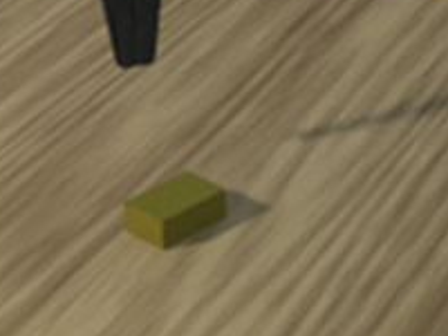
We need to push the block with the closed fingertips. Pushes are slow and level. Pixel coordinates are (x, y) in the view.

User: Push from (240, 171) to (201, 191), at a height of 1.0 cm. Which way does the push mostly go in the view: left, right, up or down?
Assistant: left

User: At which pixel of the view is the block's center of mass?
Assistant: (175, 209)

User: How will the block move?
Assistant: It slides along with almost no turn.
